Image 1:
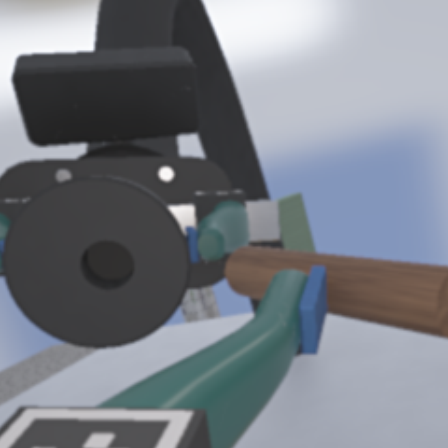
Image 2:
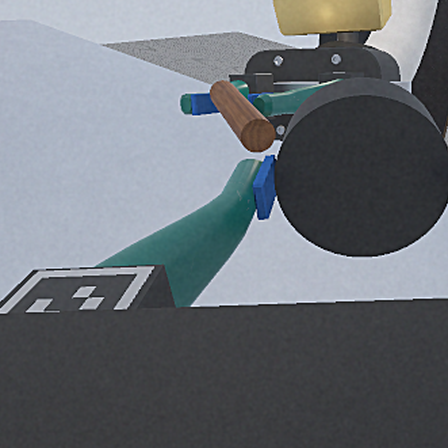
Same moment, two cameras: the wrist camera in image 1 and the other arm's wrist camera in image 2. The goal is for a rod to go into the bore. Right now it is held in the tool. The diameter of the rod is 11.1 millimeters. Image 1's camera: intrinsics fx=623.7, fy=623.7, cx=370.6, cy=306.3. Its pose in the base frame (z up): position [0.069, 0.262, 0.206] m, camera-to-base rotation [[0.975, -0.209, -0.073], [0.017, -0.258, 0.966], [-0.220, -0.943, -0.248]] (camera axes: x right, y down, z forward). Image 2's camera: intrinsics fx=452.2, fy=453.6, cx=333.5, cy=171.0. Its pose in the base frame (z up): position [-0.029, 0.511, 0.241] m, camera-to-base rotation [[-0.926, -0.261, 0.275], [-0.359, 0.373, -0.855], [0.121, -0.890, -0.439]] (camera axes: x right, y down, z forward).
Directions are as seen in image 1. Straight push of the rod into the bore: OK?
No. Tilt the rod's tail end 24° left, pivoting on its tip. Move the rod 29.7 mm left. Then push it straight in.

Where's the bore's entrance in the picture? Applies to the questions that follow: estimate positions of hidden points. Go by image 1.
(107, 265)

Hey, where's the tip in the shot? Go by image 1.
(247, 271)

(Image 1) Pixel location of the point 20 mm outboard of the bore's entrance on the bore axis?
(100, 278)

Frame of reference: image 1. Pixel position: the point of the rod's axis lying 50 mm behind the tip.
(416, 297)

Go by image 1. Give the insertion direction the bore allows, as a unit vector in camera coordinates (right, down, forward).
[-0.32, -0.20, 0.93]

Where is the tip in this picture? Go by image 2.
(258, 136)

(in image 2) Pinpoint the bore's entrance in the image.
(354, 154)

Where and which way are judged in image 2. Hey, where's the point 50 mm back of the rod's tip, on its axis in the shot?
(227, 98)

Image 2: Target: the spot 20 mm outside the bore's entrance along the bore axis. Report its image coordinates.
(353, 129)

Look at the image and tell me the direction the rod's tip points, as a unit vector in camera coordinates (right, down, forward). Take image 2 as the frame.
[0.39, 0.37, -0.84]

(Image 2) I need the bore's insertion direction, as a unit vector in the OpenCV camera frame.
[-0.02, 0.41, -0.91]

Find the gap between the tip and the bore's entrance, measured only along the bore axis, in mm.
21.3 mm

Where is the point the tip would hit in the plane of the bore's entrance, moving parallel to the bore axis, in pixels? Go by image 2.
(244, 163)

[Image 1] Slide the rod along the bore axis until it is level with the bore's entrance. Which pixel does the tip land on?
(236, 258)
